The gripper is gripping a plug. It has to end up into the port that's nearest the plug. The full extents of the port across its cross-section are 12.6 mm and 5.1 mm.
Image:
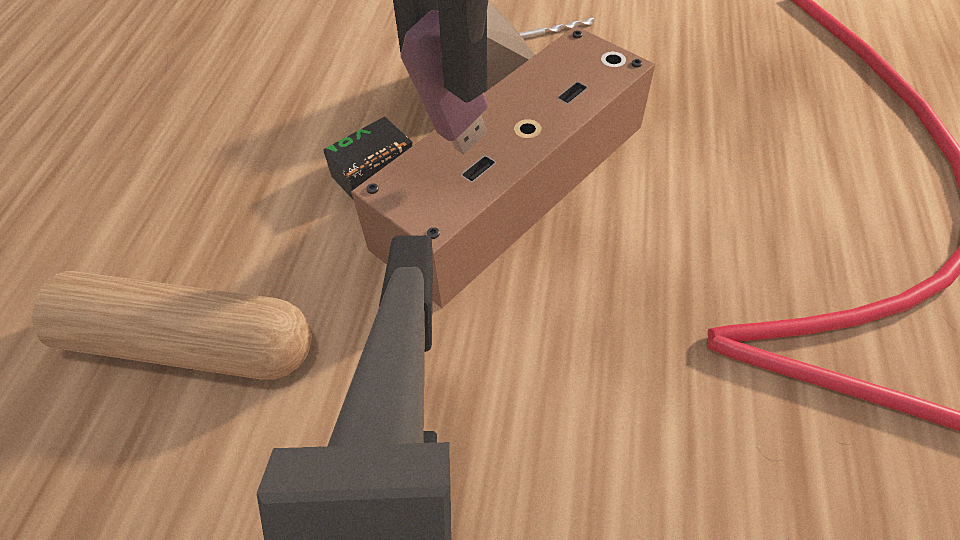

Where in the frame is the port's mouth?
(478, 168)

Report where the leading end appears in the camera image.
(471, 140)

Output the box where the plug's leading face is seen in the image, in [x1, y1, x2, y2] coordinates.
[454, 125, 487, 155]

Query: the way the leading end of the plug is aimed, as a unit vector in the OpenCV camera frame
[0.23, 0.41, 0.88]

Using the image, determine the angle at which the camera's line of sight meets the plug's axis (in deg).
39°

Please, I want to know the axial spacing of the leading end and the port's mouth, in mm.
13 mm

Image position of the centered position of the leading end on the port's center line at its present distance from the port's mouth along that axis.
(477, 142)

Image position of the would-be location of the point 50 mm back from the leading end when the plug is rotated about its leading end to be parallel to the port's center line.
(463, 7)

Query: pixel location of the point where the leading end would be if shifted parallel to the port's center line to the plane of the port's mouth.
(472, 166)

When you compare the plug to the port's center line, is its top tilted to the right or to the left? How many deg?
Left, 12°

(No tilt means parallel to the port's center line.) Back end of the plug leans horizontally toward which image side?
Left

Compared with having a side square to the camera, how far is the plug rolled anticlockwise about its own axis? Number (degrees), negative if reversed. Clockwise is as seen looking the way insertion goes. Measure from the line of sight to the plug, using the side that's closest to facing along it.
27

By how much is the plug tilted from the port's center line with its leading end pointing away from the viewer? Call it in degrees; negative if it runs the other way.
10

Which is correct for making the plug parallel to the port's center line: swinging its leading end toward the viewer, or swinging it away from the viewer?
Toward

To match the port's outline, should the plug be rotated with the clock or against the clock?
against

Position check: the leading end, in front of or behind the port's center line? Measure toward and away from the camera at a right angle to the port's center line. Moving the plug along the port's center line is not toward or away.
Behind

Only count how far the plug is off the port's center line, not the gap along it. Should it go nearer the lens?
Yes
